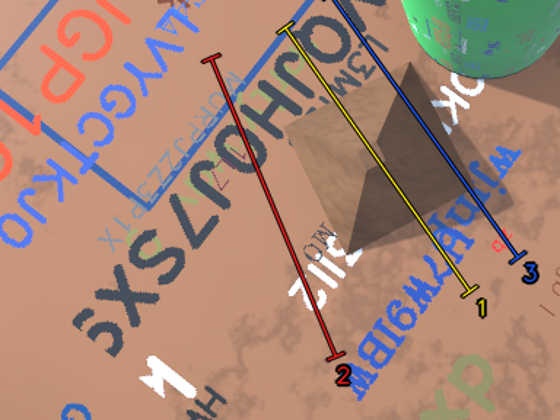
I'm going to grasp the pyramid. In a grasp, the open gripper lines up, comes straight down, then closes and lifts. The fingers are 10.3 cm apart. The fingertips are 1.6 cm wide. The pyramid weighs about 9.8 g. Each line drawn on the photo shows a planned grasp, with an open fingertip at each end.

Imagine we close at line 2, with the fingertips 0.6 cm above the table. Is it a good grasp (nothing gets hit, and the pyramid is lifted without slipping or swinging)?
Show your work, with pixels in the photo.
Open fingertips: [211, 58] and [335, 356]
Way in: clear.
Between the pads: nothing. They close 1.1 cm to the side of it.
Answer: No.
